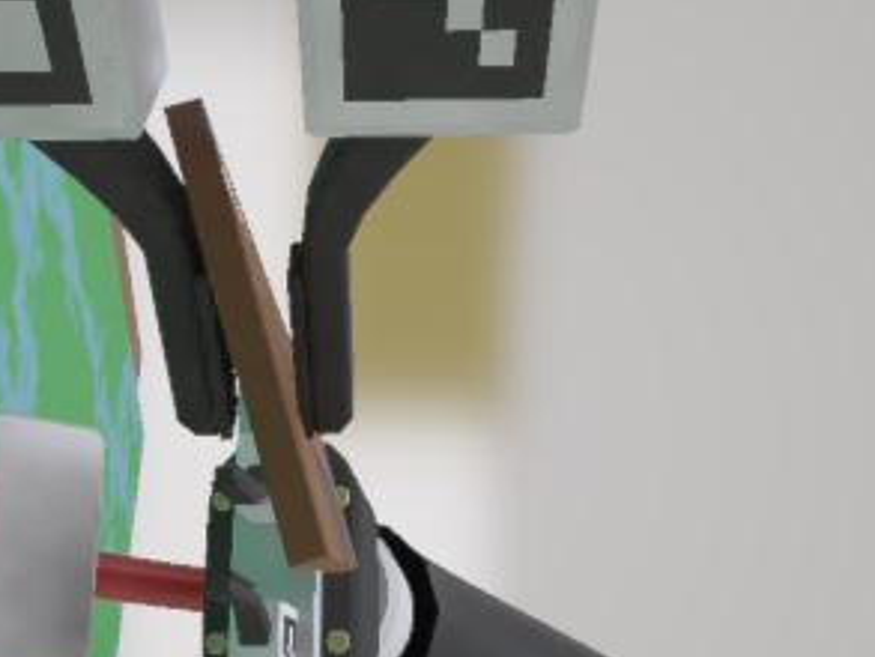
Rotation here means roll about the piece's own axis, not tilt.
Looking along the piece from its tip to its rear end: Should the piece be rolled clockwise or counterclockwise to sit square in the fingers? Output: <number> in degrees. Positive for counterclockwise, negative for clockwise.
15.6
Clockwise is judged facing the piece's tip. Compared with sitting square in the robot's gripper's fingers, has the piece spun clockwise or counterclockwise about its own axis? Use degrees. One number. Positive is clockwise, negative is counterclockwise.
15.6
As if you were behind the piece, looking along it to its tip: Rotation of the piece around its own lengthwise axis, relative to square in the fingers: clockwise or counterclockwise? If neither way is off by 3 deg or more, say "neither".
counterclockwise
